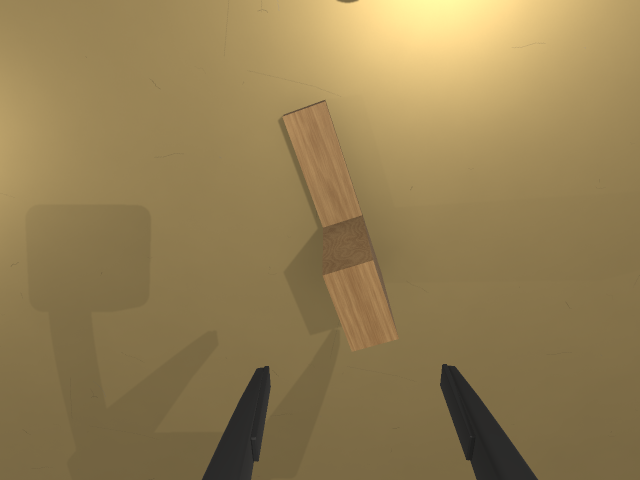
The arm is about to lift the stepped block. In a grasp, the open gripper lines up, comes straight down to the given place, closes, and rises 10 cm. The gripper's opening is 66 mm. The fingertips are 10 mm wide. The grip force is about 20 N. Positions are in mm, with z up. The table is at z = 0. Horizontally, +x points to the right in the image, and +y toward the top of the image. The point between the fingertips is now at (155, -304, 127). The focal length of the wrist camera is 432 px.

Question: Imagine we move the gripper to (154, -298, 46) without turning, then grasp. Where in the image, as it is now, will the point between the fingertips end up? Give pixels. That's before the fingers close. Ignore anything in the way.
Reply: (343, 266)

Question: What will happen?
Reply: It's held firmly, and lifts cleanly.
